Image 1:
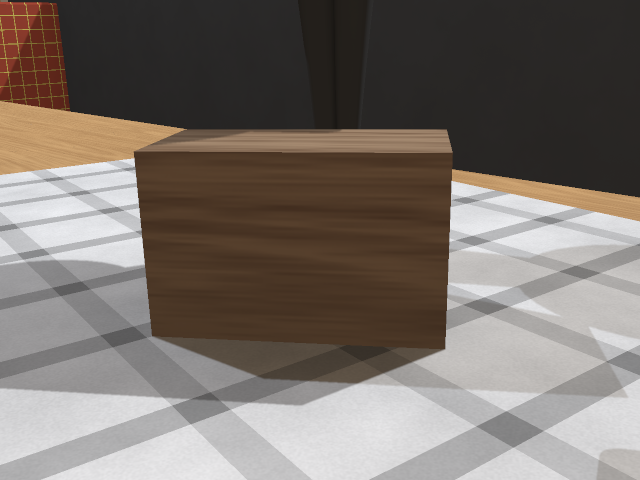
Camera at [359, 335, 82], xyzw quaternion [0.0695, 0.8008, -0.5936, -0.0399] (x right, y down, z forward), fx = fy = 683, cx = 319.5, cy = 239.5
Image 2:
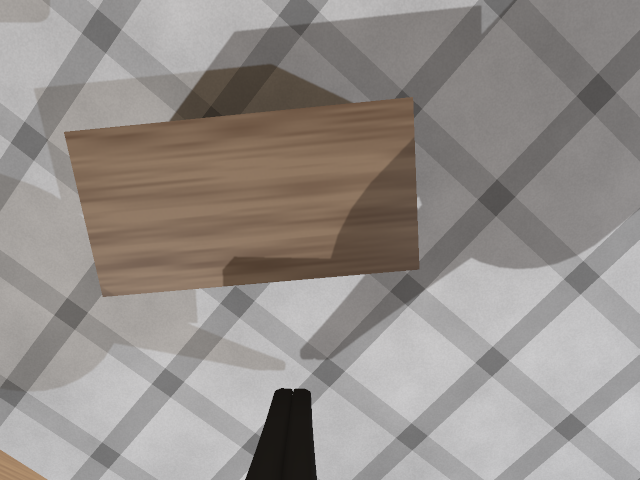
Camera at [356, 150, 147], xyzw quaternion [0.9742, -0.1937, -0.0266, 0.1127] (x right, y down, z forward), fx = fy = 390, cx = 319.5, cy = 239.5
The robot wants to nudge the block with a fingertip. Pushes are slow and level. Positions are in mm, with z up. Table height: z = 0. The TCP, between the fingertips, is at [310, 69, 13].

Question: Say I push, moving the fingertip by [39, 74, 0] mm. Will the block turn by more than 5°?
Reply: Yes

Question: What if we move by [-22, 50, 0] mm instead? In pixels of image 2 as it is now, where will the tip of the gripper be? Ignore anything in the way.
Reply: [183, 300]

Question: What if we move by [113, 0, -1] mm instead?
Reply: [579, 286]

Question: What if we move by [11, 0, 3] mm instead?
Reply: [317, 388]

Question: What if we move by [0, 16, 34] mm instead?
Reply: [262, 419]
